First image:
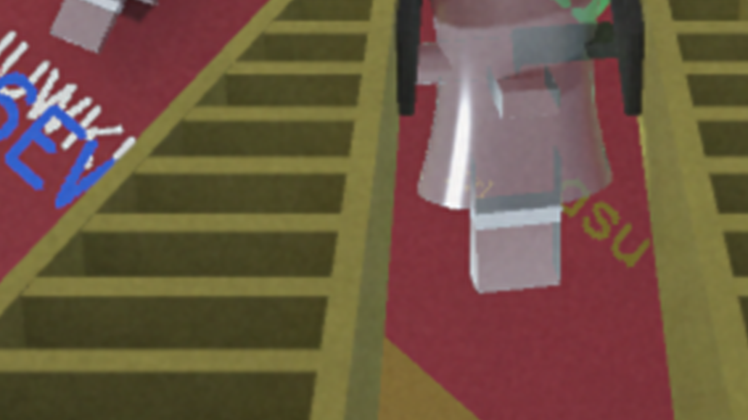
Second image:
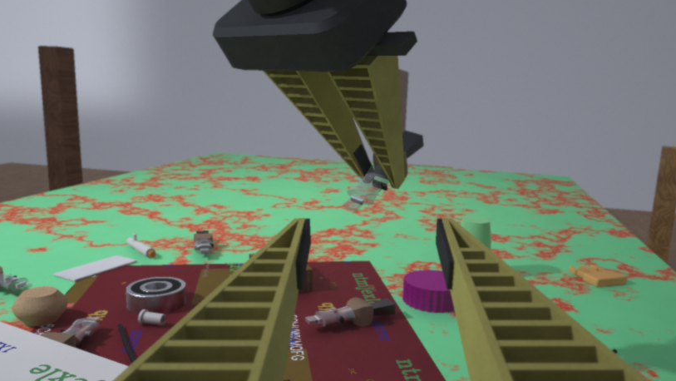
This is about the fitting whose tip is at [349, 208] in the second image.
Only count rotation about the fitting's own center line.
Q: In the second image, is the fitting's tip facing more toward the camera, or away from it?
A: toward
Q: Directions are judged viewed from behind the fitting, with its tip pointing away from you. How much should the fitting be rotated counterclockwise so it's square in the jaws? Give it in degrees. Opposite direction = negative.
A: -11
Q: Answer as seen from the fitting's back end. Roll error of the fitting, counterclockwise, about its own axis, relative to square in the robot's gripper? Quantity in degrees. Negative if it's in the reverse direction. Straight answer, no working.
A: 11
